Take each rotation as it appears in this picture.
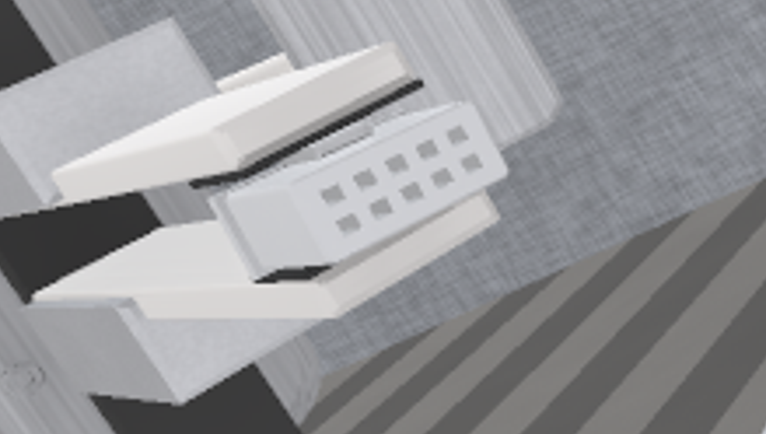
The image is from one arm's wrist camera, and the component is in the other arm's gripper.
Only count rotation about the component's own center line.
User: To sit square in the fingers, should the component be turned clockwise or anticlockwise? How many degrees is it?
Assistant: 3° anticlockwise
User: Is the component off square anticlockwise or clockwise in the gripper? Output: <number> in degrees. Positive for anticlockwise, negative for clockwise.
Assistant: -3
